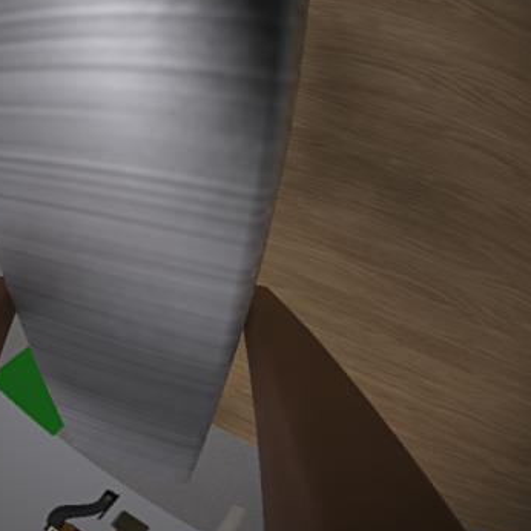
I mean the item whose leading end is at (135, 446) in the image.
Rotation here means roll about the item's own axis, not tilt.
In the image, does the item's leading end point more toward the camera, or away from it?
away
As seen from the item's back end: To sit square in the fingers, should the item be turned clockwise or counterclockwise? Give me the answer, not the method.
counterclockwise
